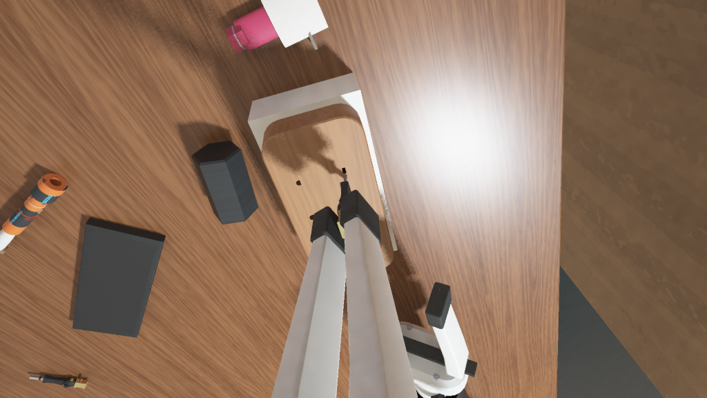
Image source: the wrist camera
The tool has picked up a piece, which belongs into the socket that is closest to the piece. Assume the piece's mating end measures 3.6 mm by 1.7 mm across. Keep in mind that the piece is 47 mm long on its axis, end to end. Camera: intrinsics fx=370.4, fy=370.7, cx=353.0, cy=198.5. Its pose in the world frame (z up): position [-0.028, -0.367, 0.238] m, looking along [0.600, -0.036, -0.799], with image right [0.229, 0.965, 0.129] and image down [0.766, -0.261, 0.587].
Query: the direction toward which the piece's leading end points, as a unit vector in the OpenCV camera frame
[0.00, -0.57, 0.82]
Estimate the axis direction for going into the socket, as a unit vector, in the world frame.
[0.00, 0.00, -1.00]
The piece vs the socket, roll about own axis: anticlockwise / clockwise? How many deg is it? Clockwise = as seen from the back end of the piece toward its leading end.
Hard to tell from this view: somewhere between 21° clockwise and 22° anticlockwise. A closer look or another angle would help.
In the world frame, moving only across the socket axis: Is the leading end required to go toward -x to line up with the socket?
Yes
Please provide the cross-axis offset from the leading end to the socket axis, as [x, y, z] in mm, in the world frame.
[-4.4, 0.0, 0.0]
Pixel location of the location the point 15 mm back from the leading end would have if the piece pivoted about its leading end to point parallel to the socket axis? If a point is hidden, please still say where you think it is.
(349, 192)
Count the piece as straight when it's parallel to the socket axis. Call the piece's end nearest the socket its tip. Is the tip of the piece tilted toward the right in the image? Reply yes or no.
yes
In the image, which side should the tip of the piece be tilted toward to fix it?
Left
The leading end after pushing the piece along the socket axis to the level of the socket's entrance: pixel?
(346, 177)
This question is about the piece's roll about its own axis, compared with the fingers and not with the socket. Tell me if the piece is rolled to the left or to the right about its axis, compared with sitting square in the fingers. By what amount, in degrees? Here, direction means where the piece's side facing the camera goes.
Unclear from this view: somewhere between 12° right and 56° right. A closer look or another angle would help.
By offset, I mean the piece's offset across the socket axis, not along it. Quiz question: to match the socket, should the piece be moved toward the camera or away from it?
Toward it
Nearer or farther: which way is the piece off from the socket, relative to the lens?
Farther
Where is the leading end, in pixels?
(346, 177)
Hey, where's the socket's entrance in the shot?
(344, 170)
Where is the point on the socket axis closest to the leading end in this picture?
(344, 170)
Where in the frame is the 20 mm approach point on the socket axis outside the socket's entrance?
(348, 191)
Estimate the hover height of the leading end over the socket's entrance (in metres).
0.000 m
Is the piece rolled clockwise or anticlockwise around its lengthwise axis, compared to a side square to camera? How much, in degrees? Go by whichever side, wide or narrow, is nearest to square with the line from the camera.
Can't tell exactly from this view: somewhere between 7° anticlockwise and 50° anticlockwise. A closer look or another angle would help.
